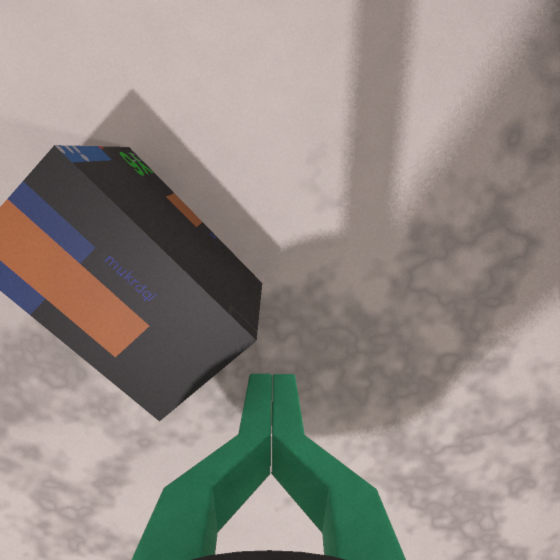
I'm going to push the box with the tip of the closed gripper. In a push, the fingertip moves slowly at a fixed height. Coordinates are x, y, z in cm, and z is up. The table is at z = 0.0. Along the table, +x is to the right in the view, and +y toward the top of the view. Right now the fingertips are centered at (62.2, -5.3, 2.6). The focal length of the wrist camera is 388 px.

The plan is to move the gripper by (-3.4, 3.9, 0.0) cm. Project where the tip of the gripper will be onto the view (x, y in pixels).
(172, 299)

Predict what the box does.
It slides along with almost no turn.
